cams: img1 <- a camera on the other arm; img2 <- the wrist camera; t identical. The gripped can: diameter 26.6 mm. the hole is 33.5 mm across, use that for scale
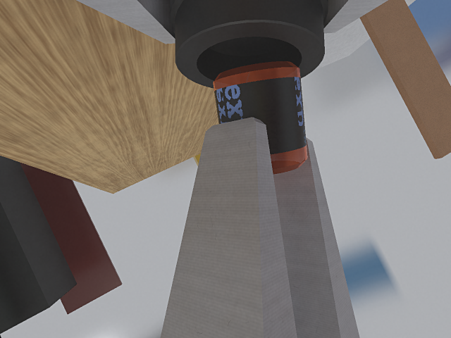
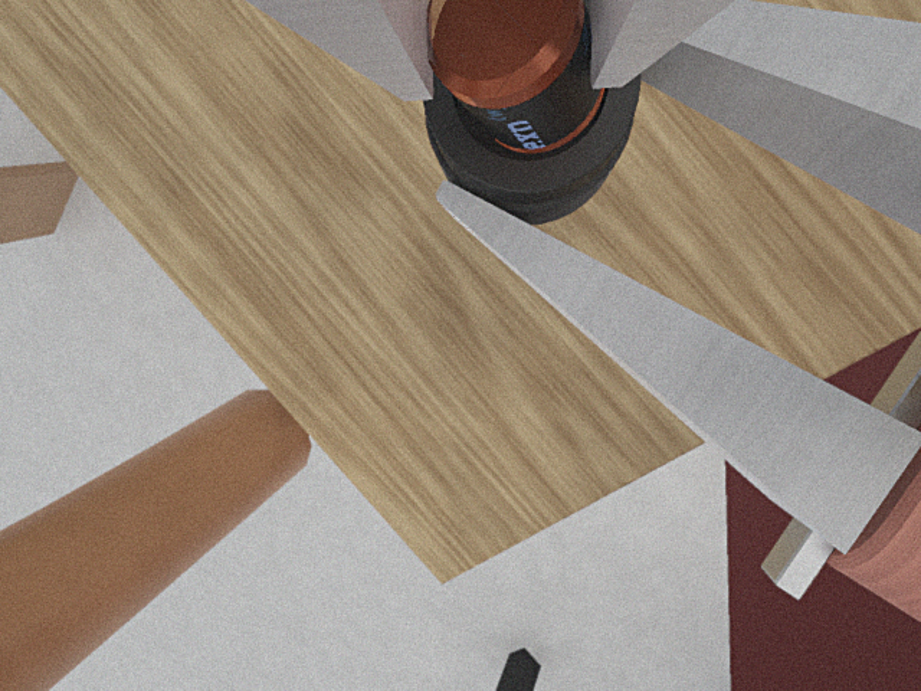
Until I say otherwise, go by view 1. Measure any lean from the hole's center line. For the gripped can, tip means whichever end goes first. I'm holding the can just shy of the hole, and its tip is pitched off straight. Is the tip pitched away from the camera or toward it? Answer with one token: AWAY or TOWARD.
TOWARD

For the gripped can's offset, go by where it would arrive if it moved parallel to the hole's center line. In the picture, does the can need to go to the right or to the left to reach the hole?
It needs to go to the left.

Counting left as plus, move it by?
1.9 mm

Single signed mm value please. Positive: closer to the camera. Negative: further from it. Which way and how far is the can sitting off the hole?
4.0

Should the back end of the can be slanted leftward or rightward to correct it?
It should be slanted leftward.
